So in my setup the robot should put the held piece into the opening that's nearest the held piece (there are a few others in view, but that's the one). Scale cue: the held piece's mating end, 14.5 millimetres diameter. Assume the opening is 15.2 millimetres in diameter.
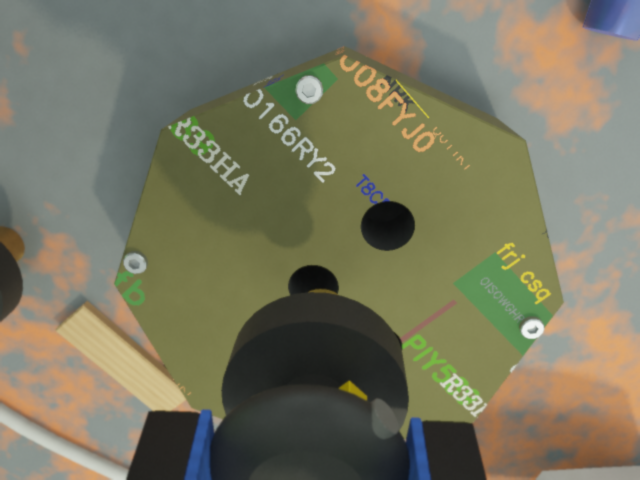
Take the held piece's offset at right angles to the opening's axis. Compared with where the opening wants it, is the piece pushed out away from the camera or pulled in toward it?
Pulled in
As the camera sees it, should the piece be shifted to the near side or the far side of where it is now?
the far side
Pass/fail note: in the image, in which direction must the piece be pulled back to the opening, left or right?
Left
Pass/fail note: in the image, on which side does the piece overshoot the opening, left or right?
Right
